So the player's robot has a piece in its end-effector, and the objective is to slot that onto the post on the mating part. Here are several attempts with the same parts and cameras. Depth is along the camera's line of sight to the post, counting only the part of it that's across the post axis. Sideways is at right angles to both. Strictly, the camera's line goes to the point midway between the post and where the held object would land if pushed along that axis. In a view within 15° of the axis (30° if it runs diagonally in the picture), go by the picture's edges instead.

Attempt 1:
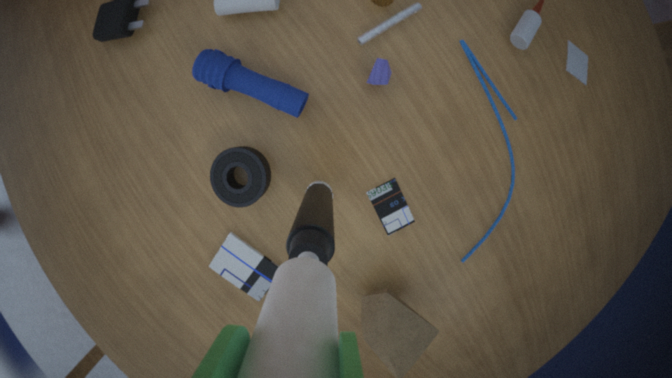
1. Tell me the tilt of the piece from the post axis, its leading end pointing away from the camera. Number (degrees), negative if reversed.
0
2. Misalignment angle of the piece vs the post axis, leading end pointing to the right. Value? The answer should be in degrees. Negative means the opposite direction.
0
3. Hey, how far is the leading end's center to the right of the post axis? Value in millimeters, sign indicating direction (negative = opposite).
0.0
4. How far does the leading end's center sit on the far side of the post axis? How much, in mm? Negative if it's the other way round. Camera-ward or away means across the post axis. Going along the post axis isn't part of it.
0.0
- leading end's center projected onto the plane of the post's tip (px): x=306, y=272
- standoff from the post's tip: 7.7 mm

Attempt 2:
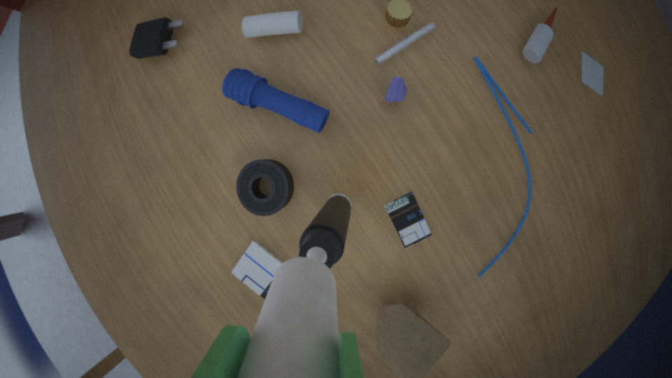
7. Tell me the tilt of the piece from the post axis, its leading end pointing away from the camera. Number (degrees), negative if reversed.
-2
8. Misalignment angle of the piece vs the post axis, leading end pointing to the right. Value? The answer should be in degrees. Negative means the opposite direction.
-8
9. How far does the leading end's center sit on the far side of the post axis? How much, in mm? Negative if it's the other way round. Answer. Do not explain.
0.0
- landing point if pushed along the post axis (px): x=313, y=264
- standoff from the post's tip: 16.5 mm

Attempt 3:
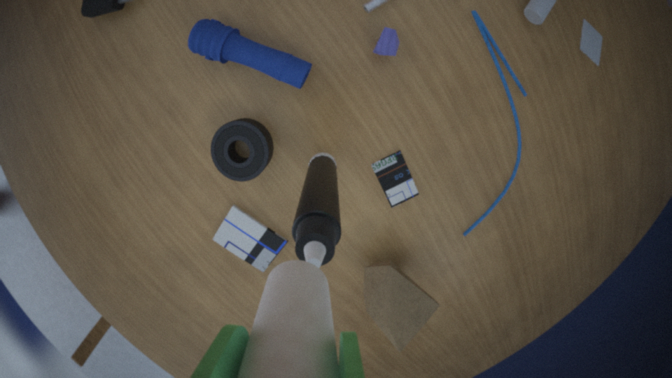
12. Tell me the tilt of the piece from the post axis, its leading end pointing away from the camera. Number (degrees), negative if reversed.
12
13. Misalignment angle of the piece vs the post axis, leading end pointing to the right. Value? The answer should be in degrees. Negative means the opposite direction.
-2
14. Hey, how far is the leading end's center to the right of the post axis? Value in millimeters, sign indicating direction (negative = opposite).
-4.3
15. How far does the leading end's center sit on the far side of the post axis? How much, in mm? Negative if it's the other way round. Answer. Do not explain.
2.8
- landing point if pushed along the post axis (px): x=300, y=268
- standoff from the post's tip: 9.7 mm
